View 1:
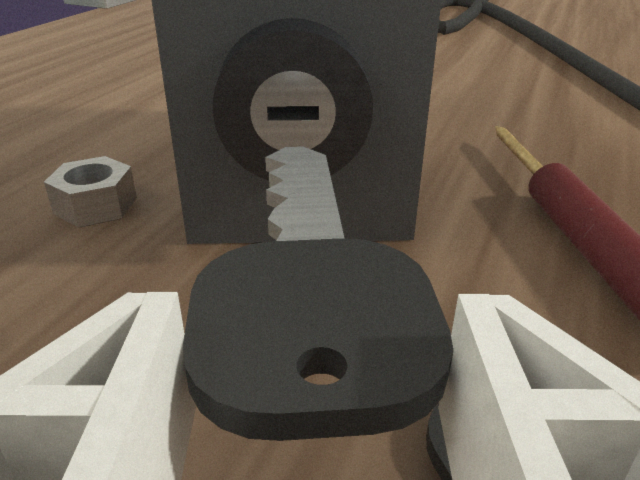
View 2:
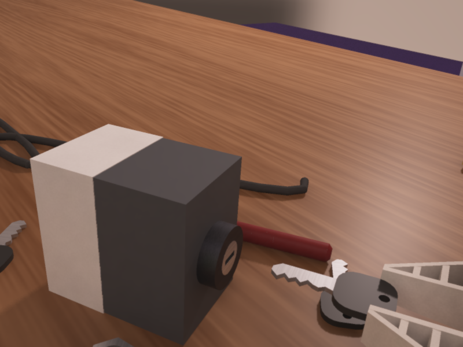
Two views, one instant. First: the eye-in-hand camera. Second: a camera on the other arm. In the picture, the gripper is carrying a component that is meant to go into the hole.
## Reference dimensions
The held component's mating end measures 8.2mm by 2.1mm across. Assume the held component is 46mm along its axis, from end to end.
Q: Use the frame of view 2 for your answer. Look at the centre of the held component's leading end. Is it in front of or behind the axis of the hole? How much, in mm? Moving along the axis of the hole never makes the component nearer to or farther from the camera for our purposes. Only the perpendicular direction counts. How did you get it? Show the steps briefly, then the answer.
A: View 2: tip at x=272, y=269, hole at x=229, y=257
View 1: tip at x=294, y=153, hole at x=293, y=113
Let g be the gap along the axis, d the offset away from view 2's camera, and s the offset downward in view 2
s ≈ -0.9 mm
In view 2 it looks 17.0 mm out along the axis: 0.95 g + 0.31 d = 17.0
In view 1 it looks 0.2 mm across the axis (right is positive): 0.8 d - 0.6 s = 0.2
Solving: g = 18.0 mm, d = -0.4 mm
=> in front, 0.4 mm

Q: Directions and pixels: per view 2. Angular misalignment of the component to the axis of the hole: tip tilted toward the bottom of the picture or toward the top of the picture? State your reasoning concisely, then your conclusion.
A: Tip at x=272, y=269
30 mm back along its center line: x=350, y=292
If it were straight, that would be at x=349, y=294
The difference has a component of 2.3 px toward the top of the picture
At about 2.77 px/mm, that's 2.3 / 2.77 = 0.8 mm
Its back end leans asin(0.8 / 30) = 2° that way, so its tip points toward the bottom of the picture
=> down

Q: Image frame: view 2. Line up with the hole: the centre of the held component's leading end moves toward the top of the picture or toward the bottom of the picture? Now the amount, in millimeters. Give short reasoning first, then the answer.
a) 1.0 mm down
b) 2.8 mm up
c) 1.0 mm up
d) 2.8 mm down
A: Tip at x=272, y=269, hole at x=229, y=257
Gap along the axis ≈ 18.1 mm
Pushed straight in, it lands at x=230, y=255
Its miss has a component of 2.4 px toward the top of the picture
Scale that way ≈ 2.52 px/mm
Offset = 2.4 / 2.52 = 1.0 mm
=> a

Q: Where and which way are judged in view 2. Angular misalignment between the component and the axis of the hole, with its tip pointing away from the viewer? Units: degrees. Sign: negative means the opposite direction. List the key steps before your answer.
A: If it were straight, the component would be seen about 77° from end-on
It's seen about 80° from end-on
Its back end leans 80 - 77 = 3° away from the viewer, so its tip points toward the viewer
=> -3

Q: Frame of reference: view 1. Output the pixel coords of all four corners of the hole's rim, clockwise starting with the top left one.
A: x=266, y=106, x=319, y=105, x=318, y=120, x=267, y=120

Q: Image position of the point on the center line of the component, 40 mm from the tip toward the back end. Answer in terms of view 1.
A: x=319, y=361

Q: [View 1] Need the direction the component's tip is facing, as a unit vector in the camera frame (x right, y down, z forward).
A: [-0.08, -0.56, 0.83]

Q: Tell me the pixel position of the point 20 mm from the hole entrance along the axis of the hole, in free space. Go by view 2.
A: x=276, y=273

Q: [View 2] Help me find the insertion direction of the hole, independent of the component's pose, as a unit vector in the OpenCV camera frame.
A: [-0.90, -0.23, 0.36]

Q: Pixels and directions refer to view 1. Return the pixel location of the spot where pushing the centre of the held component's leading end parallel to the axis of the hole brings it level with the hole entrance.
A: x=294, y=107
